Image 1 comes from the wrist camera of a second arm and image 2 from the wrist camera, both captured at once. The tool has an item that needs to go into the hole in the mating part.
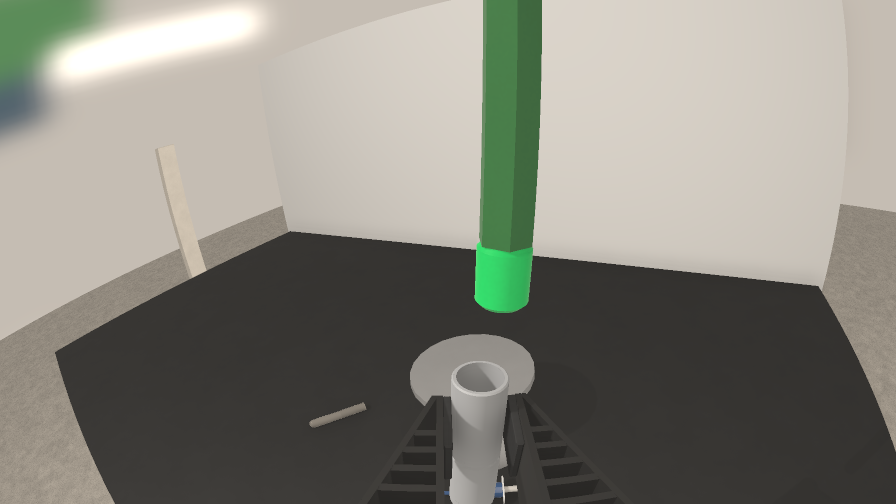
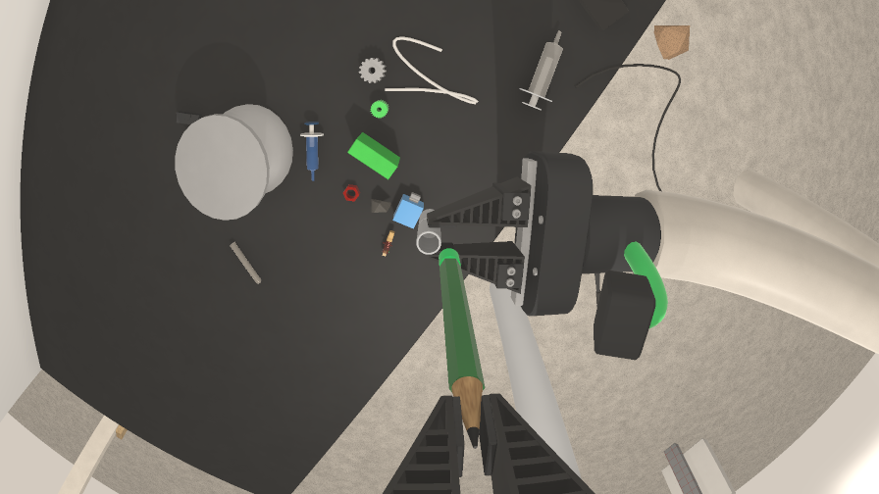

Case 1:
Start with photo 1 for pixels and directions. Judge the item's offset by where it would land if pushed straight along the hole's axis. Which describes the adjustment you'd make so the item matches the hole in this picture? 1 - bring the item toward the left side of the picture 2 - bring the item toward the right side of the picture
1
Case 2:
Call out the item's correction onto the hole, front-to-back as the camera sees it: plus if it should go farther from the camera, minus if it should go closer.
+11 mm
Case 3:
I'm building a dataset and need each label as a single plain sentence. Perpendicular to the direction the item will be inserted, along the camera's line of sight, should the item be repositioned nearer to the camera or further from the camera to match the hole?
It should be repositioned further from the camera.
